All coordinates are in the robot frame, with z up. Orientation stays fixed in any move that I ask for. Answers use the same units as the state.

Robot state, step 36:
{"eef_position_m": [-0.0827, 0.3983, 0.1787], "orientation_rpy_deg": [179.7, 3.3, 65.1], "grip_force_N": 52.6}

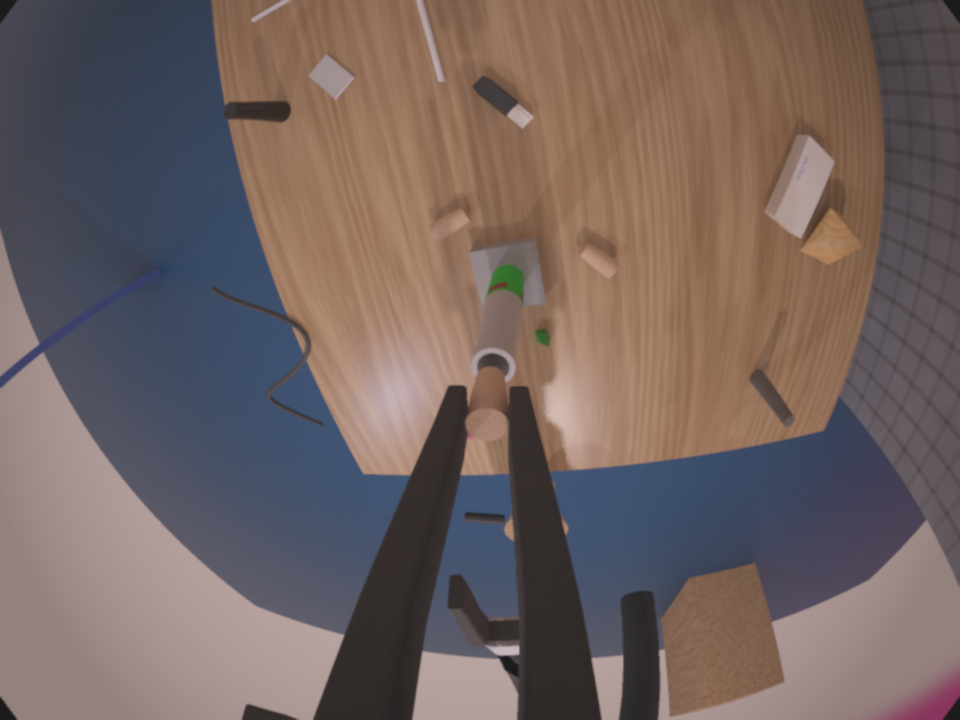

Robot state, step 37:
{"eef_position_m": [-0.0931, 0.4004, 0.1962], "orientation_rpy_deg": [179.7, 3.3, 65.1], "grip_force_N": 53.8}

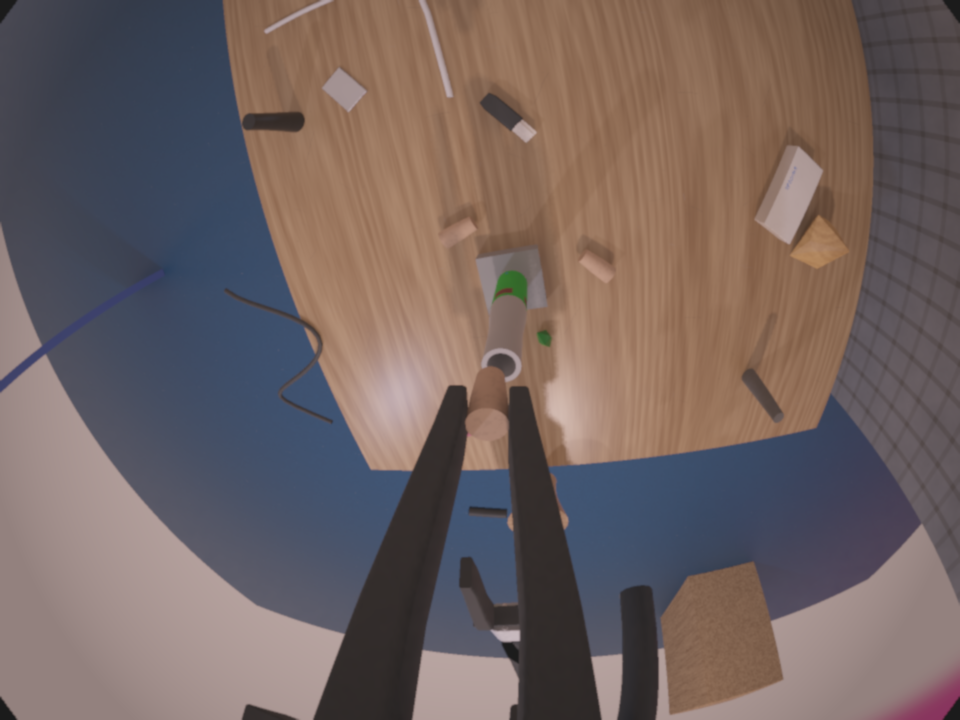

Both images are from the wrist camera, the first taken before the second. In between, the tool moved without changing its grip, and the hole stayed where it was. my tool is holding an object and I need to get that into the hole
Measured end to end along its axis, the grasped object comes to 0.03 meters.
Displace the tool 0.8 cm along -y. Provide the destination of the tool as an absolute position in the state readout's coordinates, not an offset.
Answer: [-0.0931, 0.3924, 0.1962]
